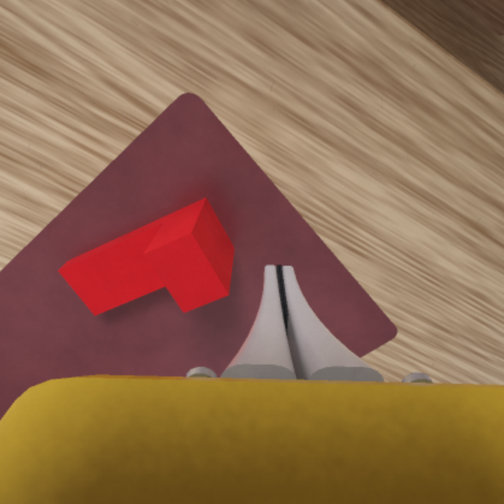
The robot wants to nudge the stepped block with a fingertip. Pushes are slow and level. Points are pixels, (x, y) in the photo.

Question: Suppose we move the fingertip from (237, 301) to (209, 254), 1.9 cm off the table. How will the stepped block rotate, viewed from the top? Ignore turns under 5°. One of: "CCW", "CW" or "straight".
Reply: CCW
